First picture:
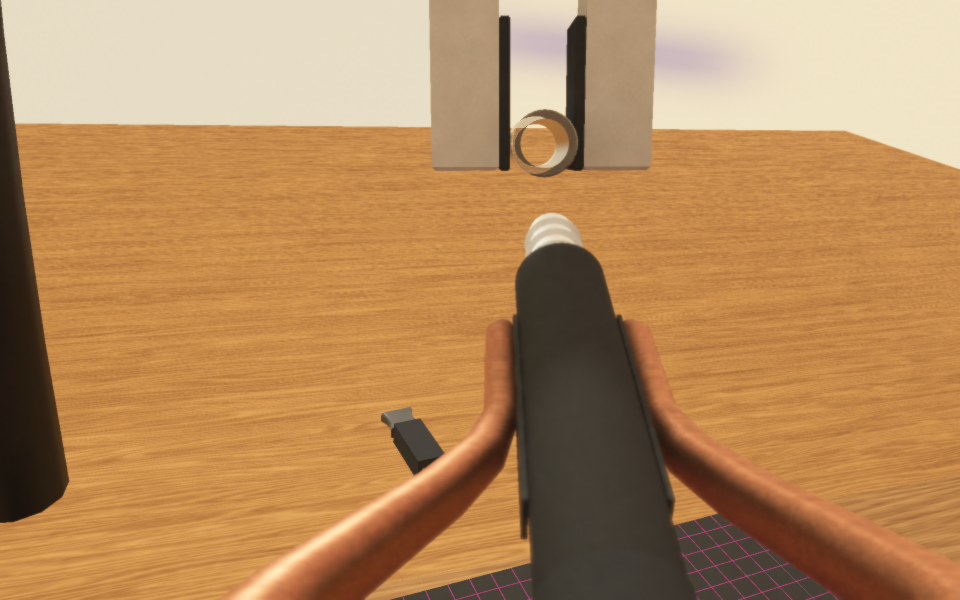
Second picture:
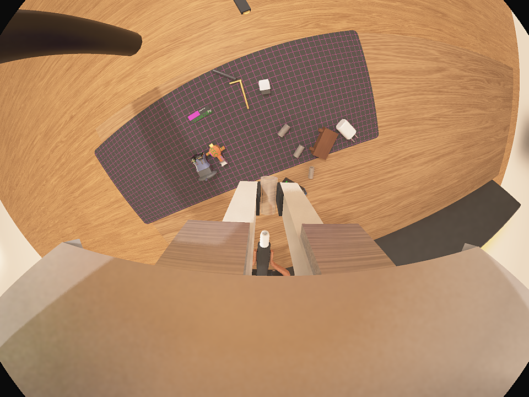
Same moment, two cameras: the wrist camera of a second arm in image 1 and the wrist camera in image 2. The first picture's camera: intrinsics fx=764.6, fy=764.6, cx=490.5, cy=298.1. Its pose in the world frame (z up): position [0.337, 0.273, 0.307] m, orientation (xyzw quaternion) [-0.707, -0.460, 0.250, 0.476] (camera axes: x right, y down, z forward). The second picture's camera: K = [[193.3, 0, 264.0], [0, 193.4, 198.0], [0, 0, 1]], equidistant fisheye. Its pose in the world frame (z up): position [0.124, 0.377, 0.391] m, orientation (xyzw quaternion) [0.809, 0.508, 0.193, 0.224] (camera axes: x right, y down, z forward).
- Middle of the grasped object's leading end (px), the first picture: x=544, y=143
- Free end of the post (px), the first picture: x=551, y=233
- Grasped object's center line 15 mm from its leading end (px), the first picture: x=539, y=144
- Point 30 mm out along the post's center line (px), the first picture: x=540, y=168
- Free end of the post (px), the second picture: x=265, y=233
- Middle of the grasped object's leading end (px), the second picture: x=267, y=212
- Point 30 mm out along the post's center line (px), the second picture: x=266, y=208
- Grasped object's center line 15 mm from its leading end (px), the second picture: x=268, y=193
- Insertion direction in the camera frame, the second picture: [-0.05, 0.79, 0.62]
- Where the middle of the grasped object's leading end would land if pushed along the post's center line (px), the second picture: x=265, y=237
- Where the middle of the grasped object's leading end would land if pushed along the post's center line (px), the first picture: x=556, y=204
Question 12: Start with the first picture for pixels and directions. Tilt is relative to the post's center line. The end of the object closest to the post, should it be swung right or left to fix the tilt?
It should be swung left.
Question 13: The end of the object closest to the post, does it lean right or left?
It leans right.
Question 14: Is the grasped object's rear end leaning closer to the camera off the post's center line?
No
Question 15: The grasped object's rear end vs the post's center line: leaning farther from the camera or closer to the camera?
Farther
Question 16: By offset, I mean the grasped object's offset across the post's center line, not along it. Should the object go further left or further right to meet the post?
left
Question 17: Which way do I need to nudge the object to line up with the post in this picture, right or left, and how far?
Left, 1.6 mm
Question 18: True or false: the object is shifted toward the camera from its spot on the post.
True
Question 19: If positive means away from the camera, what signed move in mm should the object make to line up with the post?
+4.6 mm
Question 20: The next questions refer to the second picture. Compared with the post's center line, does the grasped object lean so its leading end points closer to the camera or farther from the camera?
Closer
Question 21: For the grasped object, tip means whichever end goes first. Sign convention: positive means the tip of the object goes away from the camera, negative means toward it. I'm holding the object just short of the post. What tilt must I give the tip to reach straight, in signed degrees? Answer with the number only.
19
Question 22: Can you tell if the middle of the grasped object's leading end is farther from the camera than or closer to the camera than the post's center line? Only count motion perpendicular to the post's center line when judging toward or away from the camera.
Closer
